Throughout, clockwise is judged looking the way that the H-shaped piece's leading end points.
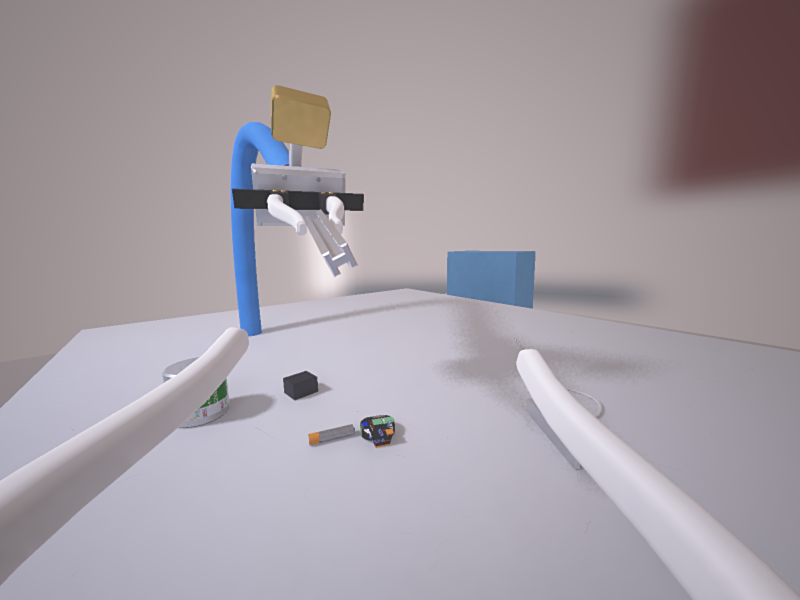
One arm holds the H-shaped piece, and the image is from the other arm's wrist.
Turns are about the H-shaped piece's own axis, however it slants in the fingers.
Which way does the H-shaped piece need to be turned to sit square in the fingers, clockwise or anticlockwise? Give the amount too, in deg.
26° anticlockwise
